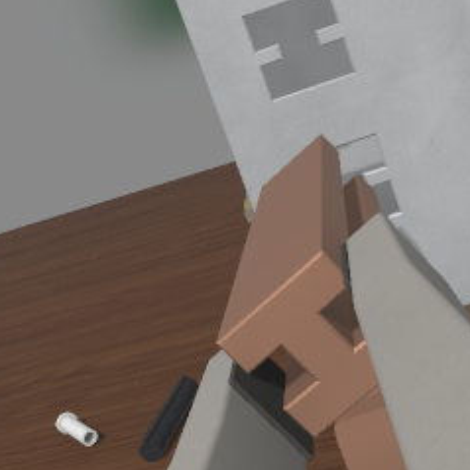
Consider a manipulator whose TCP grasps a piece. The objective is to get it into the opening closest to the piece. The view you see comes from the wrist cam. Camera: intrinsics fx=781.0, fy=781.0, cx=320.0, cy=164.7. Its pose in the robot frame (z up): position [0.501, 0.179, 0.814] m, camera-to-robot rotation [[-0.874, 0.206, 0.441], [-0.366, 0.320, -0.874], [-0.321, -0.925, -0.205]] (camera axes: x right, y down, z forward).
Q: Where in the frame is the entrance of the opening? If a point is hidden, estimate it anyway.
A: [348, 187]
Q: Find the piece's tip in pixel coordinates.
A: [318, 188]
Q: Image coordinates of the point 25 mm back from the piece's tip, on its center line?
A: [318, 213]
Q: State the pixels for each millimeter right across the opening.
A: 3.2
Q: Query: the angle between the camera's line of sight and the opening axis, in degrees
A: 14.3
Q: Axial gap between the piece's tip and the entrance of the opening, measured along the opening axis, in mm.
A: Can't tell exactly when looking along the axis: roughly 11 to 36 mm. A side view would settle it.
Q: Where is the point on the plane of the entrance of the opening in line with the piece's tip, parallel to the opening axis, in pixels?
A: [319, 172]
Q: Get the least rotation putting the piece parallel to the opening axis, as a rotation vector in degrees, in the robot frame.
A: [0, 0, 0]
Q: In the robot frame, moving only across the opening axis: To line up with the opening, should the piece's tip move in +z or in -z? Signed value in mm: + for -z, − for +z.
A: 8
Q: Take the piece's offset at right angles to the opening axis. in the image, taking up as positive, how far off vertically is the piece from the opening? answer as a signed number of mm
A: +5 mm
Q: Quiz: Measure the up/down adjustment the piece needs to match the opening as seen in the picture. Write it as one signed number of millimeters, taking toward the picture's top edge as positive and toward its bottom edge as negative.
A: -5 mm
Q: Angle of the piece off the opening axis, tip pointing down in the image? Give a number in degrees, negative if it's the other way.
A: -0.1
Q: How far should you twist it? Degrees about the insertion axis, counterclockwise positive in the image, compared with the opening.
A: -24.0
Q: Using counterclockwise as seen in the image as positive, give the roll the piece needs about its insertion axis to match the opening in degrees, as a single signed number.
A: -24.0
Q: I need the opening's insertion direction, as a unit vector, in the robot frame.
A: [0.39, -0.92, 0.00]
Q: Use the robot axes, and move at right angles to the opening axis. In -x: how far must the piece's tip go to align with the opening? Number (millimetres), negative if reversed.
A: 7
